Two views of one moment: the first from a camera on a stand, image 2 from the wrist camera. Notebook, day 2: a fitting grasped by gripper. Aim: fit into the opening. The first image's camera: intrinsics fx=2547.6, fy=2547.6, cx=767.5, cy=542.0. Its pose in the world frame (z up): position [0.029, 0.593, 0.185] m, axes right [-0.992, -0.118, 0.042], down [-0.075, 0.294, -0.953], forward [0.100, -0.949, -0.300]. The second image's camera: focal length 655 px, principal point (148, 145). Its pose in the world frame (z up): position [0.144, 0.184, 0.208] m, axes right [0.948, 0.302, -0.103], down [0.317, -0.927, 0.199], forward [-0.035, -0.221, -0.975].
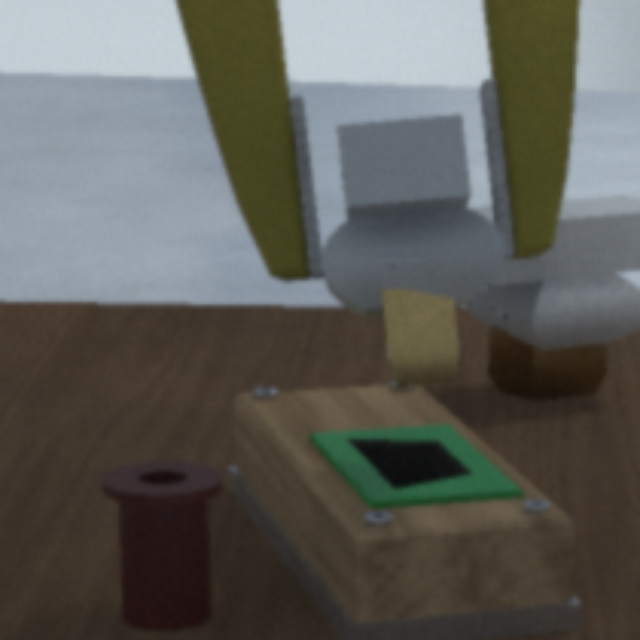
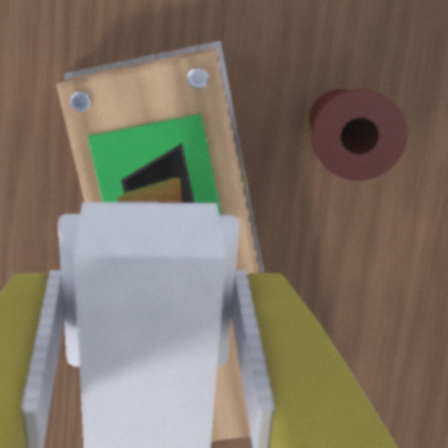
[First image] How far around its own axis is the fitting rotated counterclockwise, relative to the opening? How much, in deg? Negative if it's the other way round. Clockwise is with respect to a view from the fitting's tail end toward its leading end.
-14
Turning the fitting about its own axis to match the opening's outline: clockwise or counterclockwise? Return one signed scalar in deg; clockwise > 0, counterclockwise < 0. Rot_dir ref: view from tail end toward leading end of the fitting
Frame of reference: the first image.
-14
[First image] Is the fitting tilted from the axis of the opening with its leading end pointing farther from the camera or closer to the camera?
closer
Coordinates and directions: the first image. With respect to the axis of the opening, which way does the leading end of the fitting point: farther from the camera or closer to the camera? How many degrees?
16 degrees closer
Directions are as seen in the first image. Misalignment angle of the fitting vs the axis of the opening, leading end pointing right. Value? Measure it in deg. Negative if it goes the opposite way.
7
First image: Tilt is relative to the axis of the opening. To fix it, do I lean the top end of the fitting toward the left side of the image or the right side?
Right side
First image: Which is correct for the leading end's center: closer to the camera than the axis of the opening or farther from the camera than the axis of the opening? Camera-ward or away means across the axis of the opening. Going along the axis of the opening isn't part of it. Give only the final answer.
closer
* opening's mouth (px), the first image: (412, 460)
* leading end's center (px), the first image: (426, 382)
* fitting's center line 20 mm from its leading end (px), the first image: (413, 277)
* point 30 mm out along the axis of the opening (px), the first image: (412, 307)
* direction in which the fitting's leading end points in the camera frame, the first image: [0.11, 0.99, 0.05]
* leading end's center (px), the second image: (148, 225)
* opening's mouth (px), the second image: (163, 219)
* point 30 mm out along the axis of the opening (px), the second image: (152, 264)
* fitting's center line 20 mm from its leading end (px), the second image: (148, 282)
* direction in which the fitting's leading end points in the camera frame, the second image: [0.00, -0.47, 0.88]
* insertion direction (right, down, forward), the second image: [0.10, -0.20, 0.97]
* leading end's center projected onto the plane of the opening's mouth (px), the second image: (154, 205)
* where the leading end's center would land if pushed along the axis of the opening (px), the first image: (425, 465)
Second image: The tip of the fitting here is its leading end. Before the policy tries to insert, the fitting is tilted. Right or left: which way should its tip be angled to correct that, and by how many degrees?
Right, 10 degrees
